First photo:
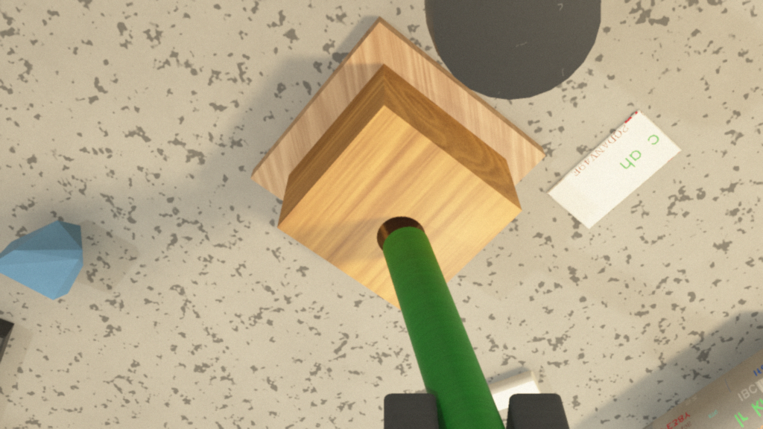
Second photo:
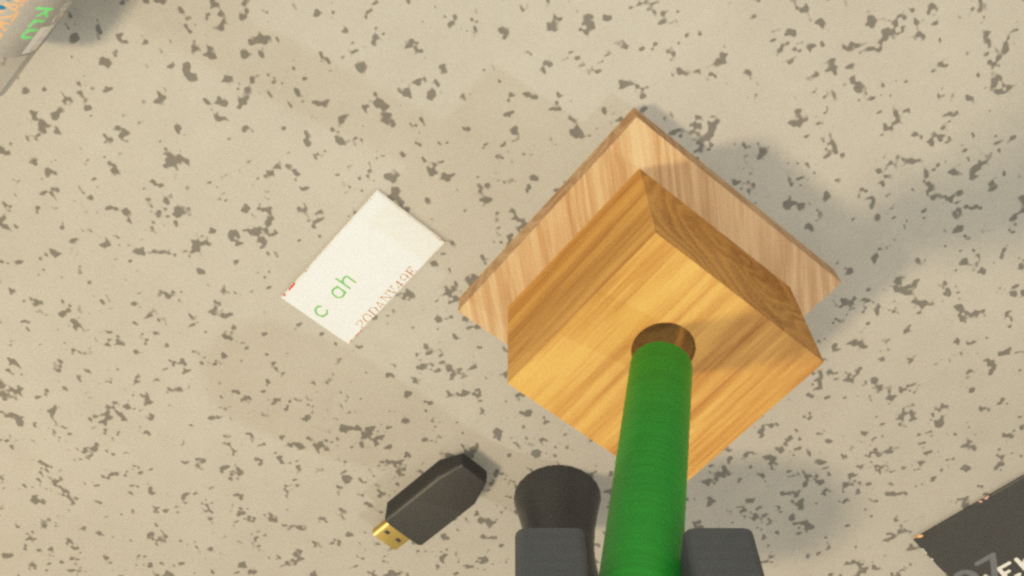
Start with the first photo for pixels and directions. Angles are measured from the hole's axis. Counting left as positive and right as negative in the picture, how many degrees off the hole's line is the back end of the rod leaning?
-10°
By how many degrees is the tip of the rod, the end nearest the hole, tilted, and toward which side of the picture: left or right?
10° to the left
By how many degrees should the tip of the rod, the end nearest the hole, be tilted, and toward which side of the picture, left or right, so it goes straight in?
10° to the right
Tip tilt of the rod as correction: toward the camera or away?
As correction, the tip should be tilted 3° away from the camera.
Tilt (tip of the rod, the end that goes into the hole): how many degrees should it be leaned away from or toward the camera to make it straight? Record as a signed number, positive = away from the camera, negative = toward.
3°
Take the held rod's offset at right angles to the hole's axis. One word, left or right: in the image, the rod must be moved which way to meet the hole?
left
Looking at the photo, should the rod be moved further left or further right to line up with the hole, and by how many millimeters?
Further left, 0.9 mm
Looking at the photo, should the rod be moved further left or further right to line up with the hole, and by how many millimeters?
Further left, 0.9 mm
